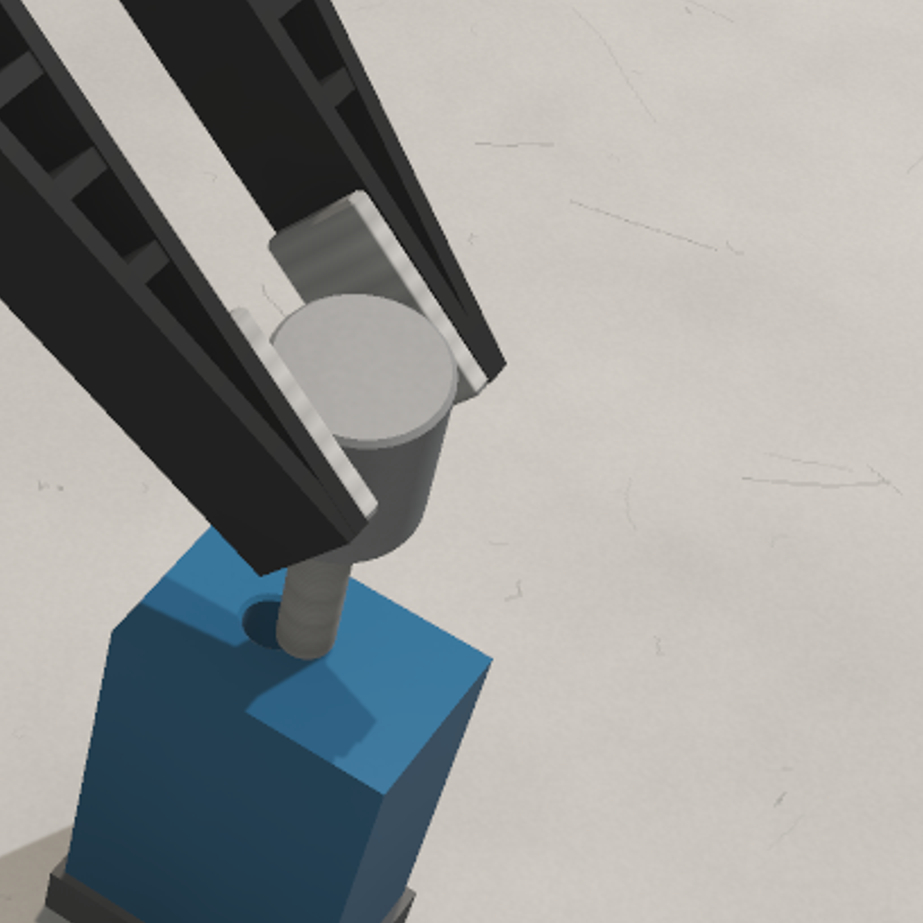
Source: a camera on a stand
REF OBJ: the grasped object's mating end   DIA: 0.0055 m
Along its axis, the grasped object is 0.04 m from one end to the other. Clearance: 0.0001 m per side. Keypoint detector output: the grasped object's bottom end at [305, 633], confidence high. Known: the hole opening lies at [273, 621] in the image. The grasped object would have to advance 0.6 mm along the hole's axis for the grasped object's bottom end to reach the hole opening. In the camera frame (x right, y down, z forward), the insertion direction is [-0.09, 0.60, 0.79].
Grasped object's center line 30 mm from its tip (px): [346, 438]
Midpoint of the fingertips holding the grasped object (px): [386, 468]
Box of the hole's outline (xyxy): [242, 597, 304, 645]
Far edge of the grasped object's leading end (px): [312, 609]
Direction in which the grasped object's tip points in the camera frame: [-0.01, 0.50, 0.87]
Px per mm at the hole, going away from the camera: 8.1
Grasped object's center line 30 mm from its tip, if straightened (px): [372, 403]
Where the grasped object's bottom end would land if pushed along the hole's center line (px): [304, 637]
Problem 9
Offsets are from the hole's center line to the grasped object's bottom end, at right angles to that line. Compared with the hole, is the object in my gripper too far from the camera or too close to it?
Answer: It's too close to the camera.
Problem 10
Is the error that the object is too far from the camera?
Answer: No
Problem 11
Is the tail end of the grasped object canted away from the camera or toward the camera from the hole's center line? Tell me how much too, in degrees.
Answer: Toward, 8°
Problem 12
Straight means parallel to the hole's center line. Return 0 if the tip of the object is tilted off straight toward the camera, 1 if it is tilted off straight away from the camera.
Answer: 1
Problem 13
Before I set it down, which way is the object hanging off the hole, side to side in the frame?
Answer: Right
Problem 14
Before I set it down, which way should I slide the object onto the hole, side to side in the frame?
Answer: Left
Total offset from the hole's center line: 0.0033 m
